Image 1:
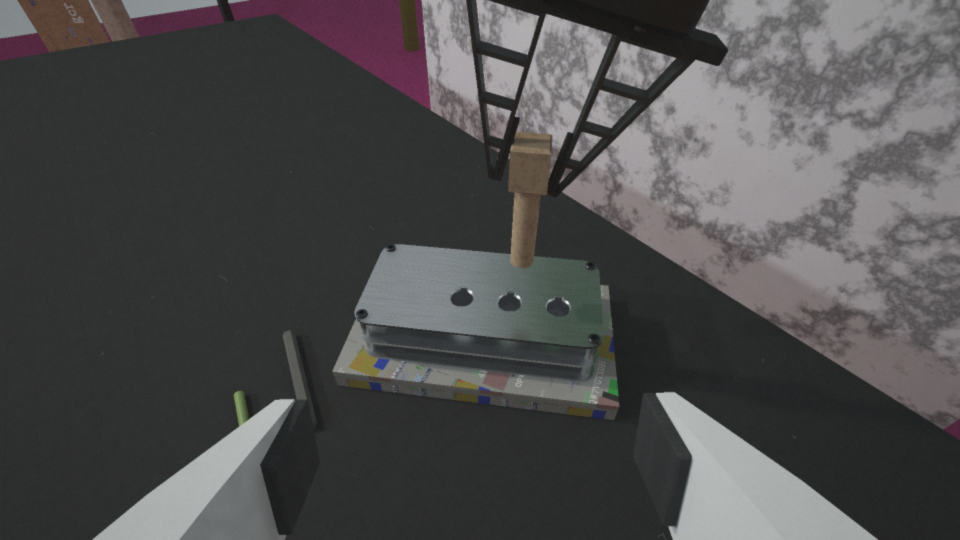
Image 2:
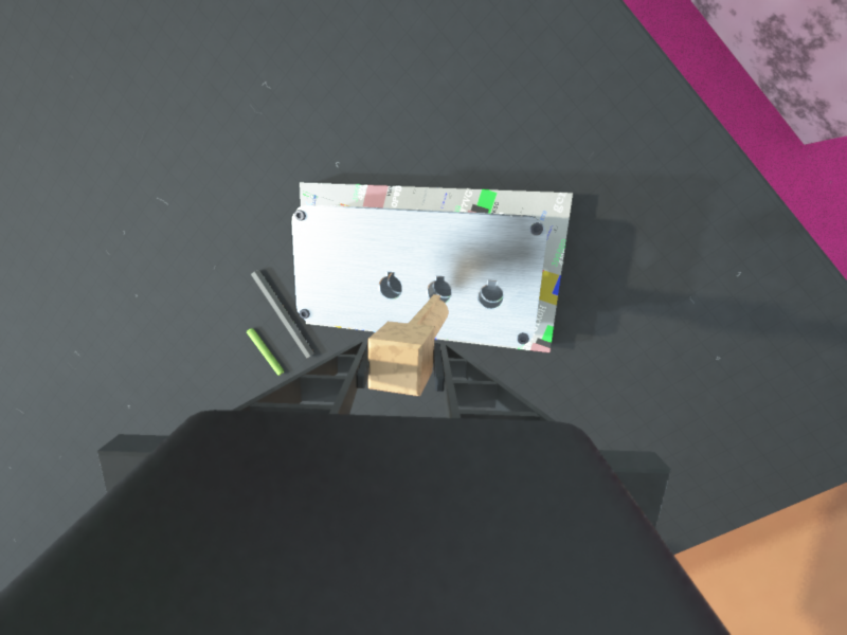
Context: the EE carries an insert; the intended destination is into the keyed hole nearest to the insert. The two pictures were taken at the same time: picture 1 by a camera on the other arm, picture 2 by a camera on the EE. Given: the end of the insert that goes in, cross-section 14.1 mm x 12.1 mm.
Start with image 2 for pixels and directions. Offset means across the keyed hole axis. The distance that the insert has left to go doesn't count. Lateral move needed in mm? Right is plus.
-5.3 mm

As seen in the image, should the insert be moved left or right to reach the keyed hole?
Left

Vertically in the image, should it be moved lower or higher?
Higher

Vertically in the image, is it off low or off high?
Low

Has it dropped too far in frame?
Yes
